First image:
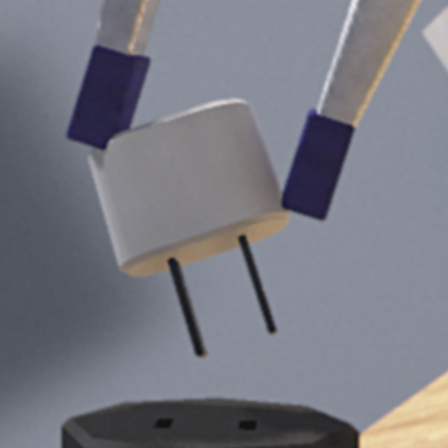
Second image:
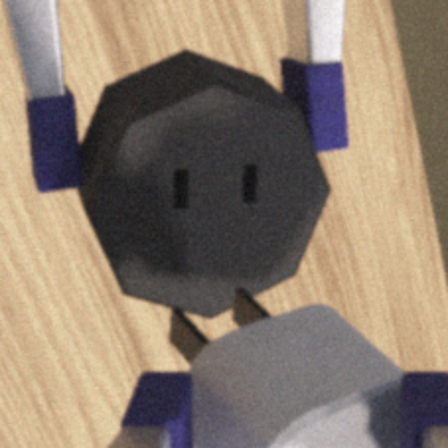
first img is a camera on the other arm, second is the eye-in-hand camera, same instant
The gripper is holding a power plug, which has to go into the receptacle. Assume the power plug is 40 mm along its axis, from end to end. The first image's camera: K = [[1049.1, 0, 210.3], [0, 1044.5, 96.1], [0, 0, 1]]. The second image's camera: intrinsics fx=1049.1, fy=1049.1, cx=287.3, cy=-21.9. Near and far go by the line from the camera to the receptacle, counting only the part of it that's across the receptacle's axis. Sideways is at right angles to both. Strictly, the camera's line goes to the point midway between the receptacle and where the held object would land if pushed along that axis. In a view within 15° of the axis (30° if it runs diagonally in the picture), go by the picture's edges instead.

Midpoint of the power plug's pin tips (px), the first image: [237, 345]
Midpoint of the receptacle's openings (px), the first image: [205, 424]
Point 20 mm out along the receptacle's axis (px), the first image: [206, 289]
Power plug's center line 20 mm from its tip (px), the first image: [202, 233]
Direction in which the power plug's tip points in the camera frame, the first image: [0.30, 0.91, -0.30]
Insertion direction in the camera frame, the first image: [-0.01, 0.99, -0.12]
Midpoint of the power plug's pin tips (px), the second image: [204, 312]
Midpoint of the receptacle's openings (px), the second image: [215, 186]
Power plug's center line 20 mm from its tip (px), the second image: [270, 379]
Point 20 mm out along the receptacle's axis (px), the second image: [244, 227]
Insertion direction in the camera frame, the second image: [-0.29, -0.15, 0.94]
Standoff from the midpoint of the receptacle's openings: 9.7 mm
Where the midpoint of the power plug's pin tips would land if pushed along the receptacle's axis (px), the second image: [192, 288]
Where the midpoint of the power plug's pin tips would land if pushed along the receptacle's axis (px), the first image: [237, 403]
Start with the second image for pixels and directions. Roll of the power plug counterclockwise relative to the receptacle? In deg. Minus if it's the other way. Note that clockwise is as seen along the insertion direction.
0
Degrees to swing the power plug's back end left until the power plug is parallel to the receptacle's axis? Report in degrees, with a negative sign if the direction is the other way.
12
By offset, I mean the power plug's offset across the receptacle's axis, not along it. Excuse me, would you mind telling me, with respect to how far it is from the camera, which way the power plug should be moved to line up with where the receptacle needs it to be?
Nearer the camera
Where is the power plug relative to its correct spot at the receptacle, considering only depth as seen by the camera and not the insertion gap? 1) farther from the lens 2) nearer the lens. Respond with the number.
1
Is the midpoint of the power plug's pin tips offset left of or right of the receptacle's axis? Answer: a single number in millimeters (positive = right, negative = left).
-12.5
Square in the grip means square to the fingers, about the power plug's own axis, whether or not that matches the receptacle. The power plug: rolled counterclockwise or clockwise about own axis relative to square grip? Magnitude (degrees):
Clockwise, 7°
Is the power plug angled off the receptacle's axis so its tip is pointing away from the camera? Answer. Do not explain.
No
